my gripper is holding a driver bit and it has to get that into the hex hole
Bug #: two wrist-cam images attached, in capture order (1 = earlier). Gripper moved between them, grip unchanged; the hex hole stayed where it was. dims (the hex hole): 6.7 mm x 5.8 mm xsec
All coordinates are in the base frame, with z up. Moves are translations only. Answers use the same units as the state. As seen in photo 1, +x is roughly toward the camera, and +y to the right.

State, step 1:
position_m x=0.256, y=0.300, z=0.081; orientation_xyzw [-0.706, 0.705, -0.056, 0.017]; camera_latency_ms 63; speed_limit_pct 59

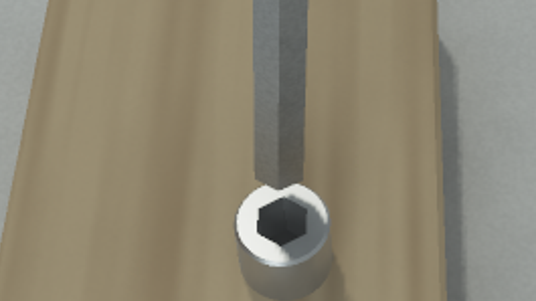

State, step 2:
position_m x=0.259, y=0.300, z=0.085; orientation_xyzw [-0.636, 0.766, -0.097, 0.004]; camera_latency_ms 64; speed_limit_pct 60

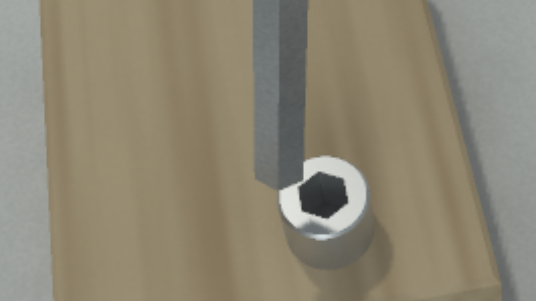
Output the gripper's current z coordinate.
0.085
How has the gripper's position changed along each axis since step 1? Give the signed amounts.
x=0.003, y=0.000, z=0.004
